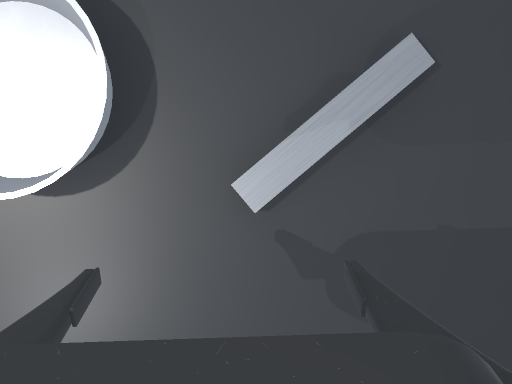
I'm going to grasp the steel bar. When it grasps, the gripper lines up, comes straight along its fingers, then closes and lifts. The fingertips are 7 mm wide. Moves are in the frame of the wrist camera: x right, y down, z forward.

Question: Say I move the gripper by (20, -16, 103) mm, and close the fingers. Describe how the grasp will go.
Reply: The fingers miss it, and close on air.

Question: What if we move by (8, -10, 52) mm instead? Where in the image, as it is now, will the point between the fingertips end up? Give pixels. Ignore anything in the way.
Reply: (247, 231)

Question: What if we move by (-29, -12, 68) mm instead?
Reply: (174, 225)

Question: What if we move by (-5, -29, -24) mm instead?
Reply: (202, 193)

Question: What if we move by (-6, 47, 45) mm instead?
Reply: (216, 357)

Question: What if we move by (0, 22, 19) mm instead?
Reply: (226, 317)

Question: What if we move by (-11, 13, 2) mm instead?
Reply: (193, 306)

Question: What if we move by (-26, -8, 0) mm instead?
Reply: (151, 249)
